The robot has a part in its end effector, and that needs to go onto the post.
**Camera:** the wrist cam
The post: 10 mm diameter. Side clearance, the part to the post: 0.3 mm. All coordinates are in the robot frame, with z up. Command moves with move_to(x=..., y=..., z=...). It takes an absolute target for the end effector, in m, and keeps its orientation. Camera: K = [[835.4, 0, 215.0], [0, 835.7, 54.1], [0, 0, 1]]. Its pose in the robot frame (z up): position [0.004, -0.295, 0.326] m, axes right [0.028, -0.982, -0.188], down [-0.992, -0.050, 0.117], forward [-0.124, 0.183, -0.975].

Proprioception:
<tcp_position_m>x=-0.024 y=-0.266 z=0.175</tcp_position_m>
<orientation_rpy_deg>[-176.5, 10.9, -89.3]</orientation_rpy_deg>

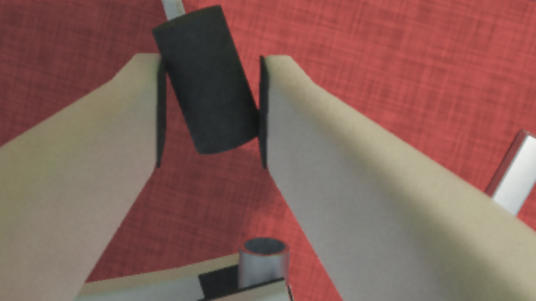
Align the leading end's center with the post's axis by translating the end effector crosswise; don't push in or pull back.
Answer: move_to(x=-0.024, y=-0.272, z=0.168)

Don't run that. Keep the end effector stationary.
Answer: move_to(x=-0.024, y=-0.266, z=0.175)
